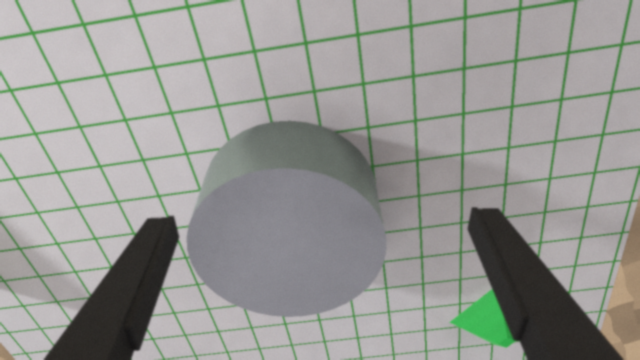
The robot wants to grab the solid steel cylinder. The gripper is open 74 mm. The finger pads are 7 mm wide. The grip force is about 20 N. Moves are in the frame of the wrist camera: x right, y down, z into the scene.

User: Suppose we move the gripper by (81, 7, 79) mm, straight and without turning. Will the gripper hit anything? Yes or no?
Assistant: Yes

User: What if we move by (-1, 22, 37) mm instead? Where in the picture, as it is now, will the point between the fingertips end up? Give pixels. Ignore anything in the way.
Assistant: (320, 279)

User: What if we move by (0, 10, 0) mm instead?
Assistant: (322, 262)
